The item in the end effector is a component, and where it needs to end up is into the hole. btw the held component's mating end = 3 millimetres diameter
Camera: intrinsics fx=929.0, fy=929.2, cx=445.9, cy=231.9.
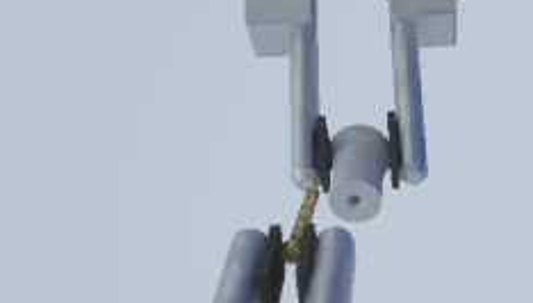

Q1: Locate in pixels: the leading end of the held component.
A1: [313, 191]

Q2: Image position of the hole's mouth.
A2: [355, 201]

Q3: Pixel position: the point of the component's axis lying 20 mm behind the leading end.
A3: [295, 244]

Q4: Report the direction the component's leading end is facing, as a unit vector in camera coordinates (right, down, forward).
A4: [0.05, -0.54, 0.84]

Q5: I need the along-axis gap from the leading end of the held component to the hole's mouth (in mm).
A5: 24 mm

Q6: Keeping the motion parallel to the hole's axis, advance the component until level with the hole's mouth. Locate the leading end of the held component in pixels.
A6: [323, 129]

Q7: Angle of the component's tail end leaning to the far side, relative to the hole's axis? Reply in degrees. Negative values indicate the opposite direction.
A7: -5.5

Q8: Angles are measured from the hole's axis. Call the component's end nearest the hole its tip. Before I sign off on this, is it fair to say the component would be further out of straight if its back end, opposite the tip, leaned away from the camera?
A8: No

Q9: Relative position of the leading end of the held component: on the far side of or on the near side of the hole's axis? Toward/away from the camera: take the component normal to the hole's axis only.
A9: near side

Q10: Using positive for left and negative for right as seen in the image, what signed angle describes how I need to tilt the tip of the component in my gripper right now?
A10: 4.7°

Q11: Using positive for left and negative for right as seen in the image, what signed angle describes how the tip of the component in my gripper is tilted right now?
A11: -4.7°
